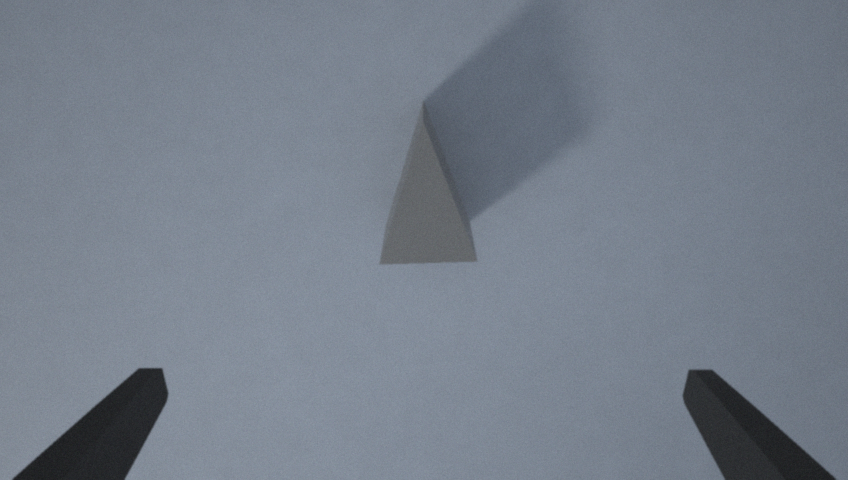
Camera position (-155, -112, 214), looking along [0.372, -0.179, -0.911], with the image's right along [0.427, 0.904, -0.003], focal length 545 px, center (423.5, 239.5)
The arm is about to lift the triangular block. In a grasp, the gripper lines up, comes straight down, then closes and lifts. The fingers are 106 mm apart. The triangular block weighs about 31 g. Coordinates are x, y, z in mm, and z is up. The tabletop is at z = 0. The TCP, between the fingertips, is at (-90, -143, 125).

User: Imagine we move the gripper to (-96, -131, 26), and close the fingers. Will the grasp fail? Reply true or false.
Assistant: false

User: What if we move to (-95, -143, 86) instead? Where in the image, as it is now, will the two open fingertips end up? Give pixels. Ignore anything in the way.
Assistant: (217, 269) and (616, 270)

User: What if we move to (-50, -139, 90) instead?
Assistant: (313, 395) and (681, 396)

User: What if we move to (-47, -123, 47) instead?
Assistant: (379, 307) and (677, 307)

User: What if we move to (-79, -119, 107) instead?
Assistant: (310, 326) and (765, 327)

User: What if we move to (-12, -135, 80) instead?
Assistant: (388, 455) and (709, 456)

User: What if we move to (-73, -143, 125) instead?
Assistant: (212, 437) and (704, 439)

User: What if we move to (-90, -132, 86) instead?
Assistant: (264, 271) and (663, 272)
